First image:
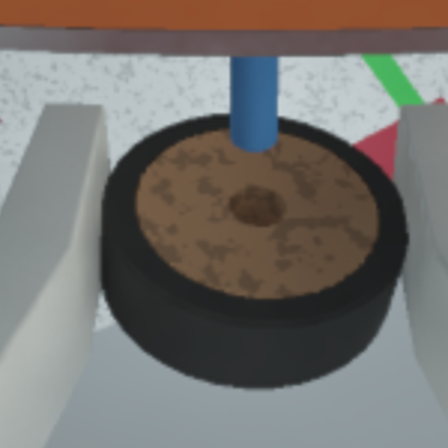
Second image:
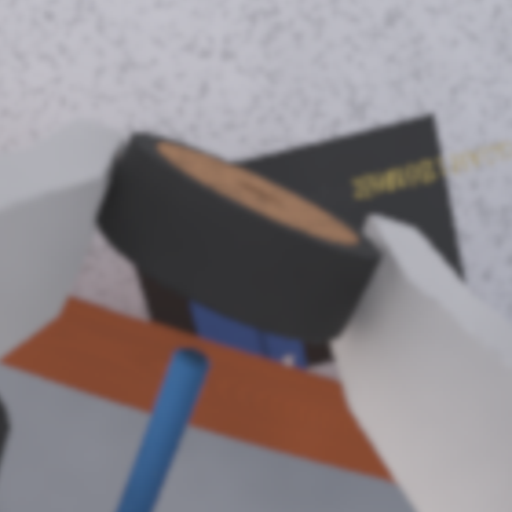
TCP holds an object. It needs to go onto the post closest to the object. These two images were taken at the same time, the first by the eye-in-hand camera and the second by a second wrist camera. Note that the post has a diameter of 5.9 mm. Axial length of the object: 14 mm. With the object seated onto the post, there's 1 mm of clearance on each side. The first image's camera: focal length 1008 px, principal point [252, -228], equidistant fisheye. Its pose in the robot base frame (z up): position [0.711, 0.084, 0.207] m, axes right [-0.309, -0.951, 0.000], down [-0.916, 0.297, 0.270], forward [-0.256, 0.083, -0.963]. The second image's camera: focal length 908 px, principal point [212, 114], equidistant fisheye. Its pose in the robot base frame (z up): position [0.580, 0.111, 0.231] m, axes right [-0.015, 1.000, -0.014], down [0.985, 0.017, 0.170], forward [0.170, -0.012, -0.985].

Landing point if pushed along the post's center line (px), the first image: [258, 131]
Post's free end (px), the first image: [254, 142]
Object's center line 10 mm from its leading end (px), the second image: [247, 215]
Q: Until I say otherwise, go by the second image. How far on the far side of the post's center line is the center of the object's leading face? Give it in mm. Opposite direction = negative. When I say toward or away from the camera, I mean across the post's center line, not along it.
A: 2
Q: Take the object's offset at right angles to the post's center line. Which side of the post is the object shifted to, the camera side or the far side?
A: The far side, 2 mm.
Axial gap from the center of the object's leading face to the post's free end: 13 mm
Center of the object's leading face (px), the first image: [258, 206]
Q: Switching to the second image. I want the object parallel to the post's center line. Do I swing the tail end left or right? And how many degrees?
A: Left, 6°
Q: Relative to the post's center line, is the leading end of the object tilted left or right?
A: Left
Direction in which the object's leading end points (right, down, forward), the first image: [0.11, -0.93, -0.35]
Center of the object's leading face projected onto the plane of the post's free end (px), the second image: [191, 346]
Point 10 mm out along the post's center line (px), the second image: [215, 296]
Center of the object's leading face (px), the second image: [217, 275]
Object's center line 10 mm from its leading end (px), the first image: [249, 255]
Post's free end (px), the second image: [194, 354]
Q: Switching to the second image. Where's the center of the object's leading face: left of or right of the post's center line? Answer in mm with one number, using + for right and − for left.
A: -1
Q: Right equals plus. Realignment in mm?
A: 1 mm
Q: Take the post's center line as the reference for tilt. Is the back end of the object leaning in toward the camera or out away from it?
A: away
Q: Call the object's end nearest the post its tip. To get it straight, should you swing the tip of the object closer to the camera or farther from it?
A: farther
